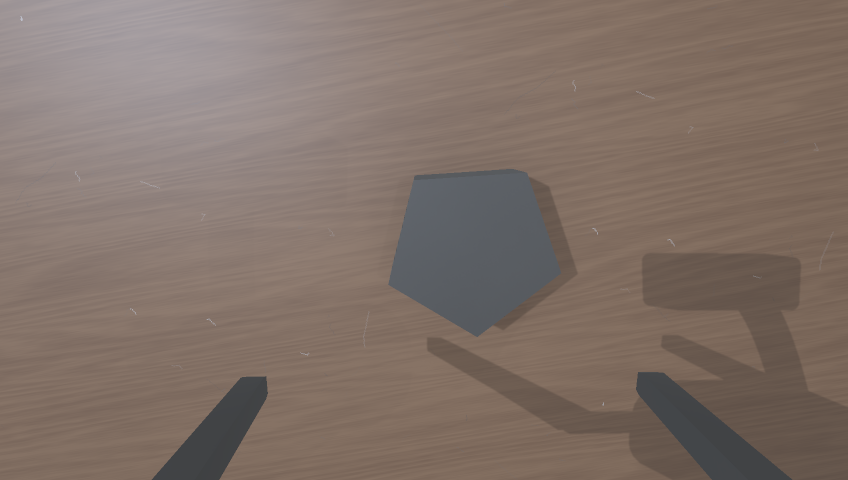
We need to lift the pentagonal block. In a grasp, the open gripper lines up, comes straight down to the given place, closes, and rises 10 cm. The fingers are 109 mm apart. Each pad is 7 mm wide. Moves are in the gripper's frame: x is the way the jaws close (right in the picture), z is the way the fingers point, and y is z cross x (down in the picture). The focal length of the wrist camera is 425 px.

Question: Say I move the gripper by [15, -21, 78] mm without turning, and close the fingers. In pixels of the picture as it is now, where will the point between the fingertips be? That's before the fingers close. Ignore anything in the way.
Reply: [472, 249]

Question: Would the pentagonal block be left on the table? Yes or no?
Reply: No

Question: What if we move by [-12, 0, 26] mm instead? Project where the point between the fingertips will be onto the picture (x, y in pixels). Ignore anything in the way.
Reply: [413, 343]

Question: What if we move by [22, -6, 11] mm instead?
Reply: [518, 345]
